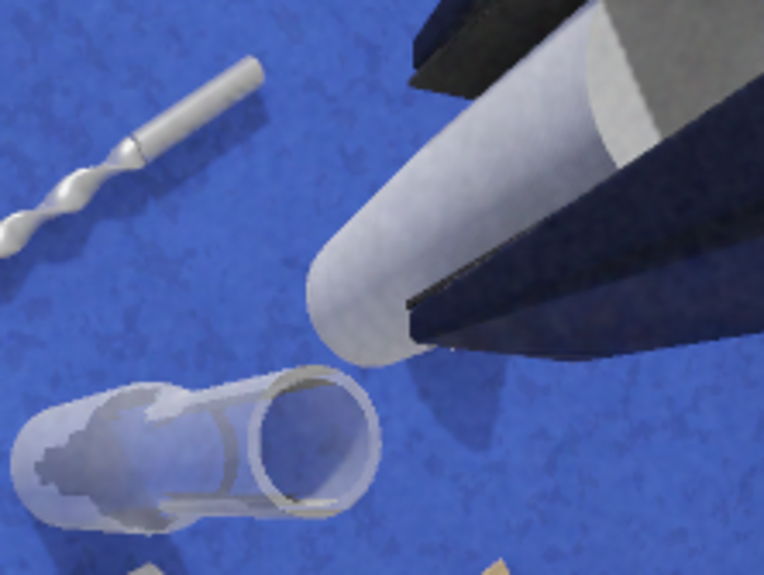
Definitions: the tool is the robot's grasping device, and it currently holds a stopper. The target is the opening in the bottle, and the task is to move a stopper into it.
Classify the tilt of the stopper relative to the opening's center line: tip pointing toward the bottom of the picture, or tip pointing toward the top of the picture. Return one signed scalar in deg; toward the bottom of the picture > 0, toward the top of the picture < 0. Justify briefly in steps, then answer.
Tip at (366, 300)
30 mm back along its center line: (550, 182)
If it were straight, that would be at (561, 238)
The difference has a component of 57.7 px toward the top of the picture
At about 13.11 px/mm, that's 57.7 / 13.11 = 4.4 mm
Its rear end leans asin(4.4 / 30) = 8° that way, so its tip points toward the bottom of the picture
So: 8

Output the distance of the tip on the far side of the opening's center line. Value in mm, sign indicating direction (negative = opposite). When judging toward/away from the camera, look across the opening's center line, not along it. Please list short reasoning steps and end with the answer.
Tip at (366, 300), opening at (315, 442)
Gap along the axis ≈ 36.9 mm
Pushed straight in, it lands at (224, 345)
Its miss has a component of 74.0 px to the near side
Scale that way ≈ 6.51 px/mm
Offset = 74.0 / 6.51 = 11.4 mm
So: -11.4
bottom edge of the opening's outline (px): (325, 504)
